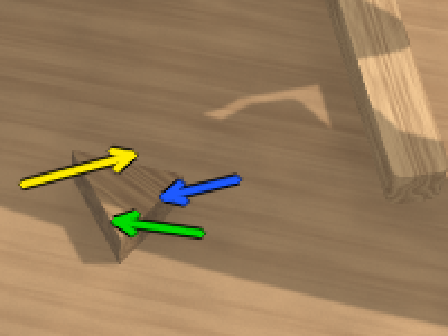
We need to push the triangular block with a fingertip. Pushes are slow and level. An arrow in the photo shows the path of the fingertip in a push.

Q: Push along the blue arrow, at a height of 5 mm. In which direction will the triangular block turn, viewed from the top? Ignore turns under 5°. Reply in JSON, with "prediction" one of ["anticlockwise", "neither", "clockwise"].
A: {"prediction": "neither"}

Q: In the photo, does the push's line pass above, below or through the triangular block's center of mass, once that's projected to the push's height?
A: Through it

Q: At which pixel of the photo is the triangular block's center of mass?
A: [124, 200]

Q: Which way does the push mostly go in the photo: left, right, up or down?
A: left
